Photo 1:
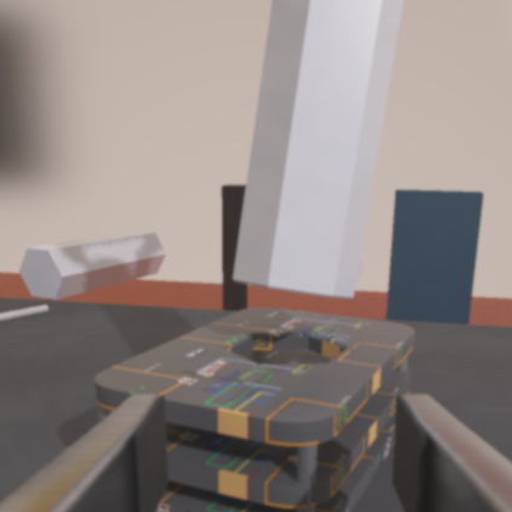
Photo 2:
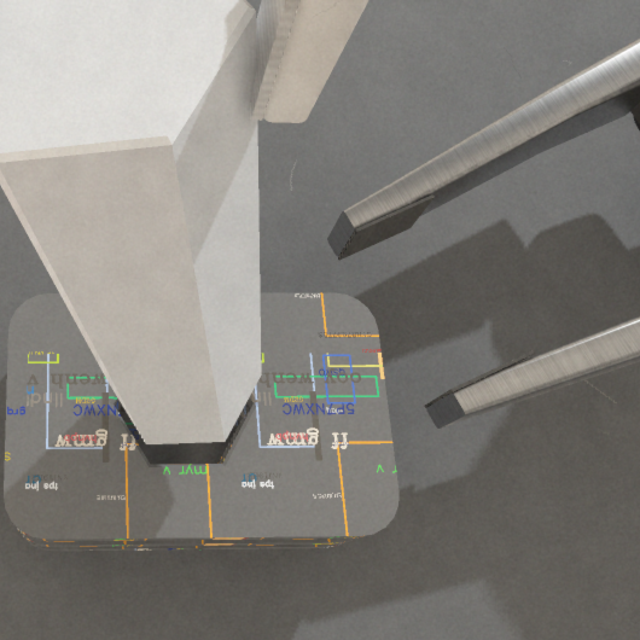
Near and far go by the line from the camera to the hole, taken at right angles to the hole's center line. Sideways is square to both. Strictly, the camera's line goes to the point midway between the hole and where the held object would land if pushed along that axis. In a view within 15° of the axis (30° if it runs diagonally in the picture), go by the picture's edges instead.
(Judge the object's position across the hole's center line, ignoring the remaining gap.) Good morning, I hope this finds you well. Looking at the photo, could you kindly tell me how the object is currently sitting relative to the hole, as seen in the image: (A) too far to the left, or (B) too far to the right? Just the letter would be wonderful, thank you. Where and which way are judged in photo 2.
A
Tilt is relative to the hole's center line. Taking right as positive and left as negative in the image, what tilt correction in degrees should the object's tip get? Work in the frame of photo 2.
-12°
